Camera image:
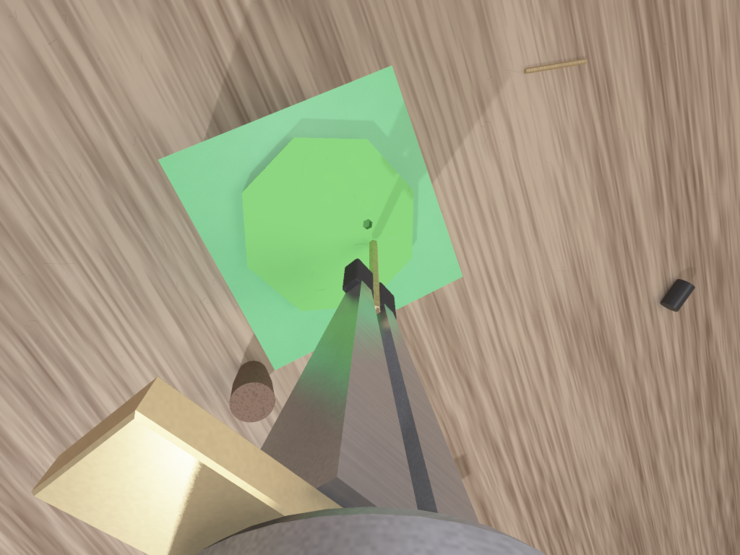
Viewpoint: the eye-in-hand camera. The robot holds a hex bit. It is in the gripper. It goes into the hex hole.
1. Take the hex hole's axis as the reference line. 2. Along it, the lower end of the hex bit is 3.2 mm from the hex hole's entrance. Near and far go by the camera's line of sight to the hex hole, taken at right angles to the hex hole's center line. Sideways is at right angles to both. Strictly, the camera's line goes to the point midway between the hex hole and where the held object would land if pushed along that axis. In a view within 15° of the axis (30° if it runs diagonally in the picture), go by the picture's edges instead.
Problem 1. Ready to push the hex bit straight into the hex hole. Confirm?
Not yet. Swing the hex bit's back end 20° toward the top of the picture and 7° further from the camera, pivoting on its tip. Twist it 19° clockwise, as seen from its back end. Move the hex bit 6.4 mm toward the top of the picture and 5.7 mm nearer to the camera. Then slide it straight in.

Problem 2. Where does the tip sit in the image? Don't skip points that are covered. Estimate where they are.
(373, 243)

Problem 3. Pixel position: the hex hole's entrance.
(367, 224)

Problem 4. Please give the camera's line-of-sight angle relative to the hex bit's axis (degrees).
24

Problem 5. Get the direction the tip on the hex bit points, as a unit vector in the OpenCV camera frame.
[0.00, -0.48, 0.88]

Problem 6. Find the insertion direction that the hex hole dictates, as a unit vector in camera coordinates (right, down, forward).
[-0.27, -0.24, 0.93]

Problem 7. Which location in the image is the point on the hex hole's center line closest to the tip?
(369, 225)

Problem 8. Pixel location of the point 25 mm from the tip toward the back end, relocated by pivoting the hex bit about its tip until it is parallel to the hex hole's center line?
(390, 253)
